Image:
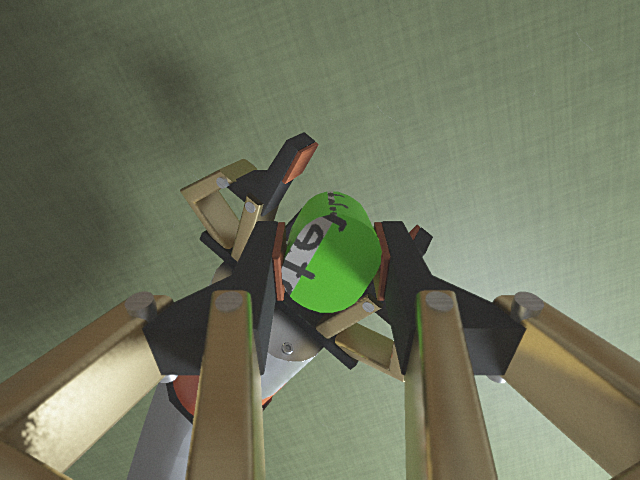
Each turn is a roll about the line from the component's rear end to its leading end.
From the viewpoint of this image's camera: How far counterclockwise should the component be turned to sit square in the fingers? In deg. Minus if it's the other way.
29
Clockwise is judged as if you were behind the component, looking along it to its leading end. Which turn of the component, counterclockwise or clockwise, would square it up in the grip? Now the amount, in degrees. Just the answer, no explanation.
Counterclockwise, 29 degrees
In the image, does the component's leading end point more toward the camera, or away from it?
Away
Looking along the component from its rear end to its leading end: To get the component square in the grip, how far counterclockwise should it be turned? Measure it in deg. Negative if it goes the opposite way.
29
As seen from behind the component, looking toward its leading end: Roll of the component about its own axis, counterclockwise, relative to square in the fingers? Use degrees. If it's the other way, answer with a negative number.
-29
